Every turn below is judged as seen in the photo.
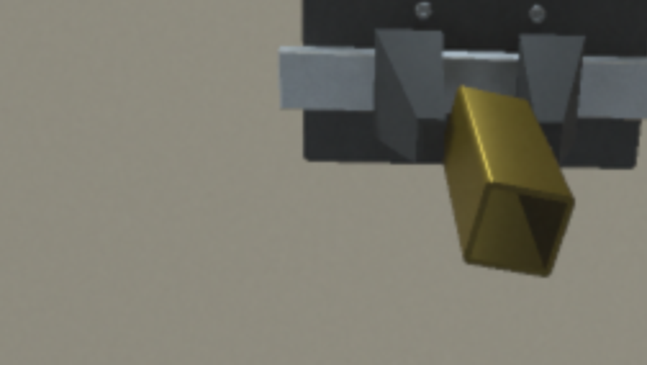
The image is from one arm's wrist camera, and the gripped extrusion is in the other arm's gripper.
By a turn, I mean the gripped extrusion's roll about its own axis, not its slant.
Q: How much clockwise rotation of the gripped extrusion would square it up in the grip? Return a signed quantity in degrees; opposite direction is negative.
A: -12
